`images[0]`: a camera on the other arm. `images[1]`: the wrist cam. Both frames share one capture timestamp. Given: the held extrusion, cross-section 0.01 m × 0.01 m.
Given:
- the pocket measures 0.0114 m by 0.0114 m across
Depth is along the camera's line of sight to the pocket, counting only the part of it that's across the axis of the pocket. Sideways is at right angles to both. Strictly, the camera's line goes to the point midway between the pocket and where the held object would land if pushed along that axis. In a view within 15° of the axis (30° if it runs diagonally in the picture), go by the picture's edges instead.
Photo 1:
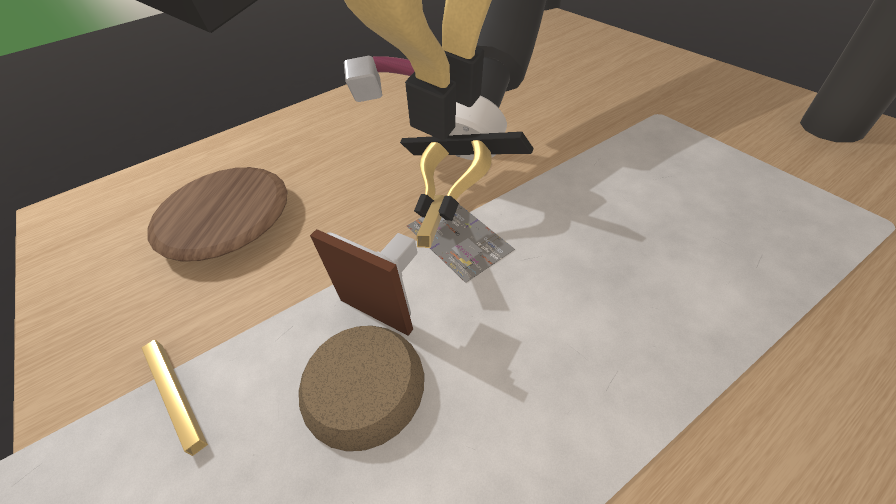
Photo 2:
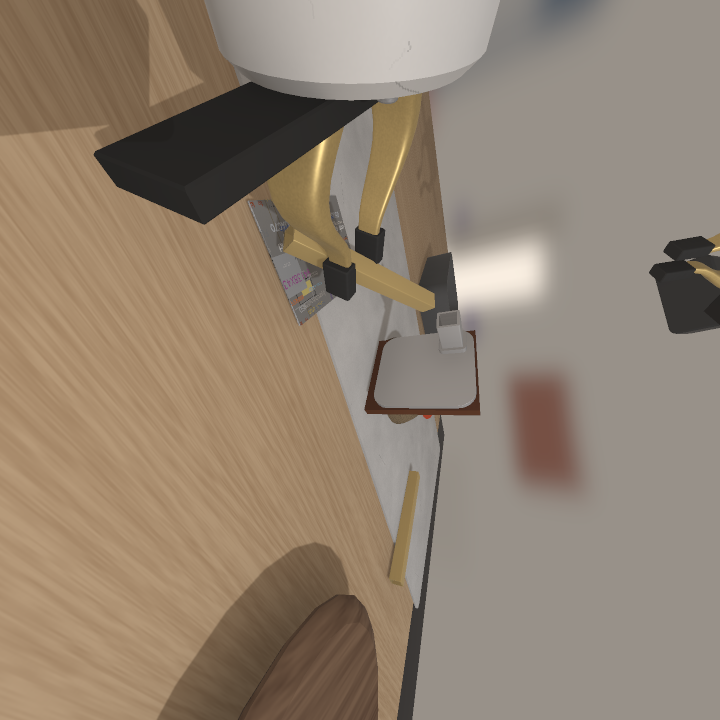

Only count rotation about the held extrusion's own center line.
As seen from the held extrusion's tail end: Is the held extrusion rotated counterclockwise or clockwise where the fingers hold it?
Counterclockwise
